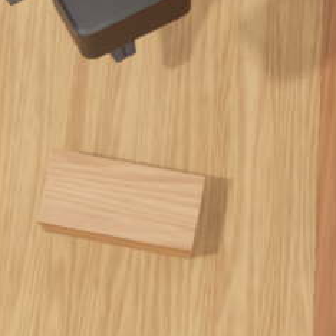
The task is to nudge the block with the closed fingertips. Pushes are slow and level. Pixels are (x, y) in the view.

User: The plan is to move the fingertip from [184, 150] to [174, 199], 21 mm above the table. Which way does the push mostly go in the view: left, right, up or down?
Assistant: down

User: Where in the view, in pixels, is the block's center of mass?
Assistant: [122, 205]

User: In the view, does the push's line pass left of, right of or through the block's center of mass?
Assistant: Right of it

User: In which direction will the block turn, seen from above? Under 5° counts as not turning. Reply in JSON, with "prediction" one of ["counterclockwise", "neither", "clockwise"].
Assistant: {"prediction": "clockwise"}
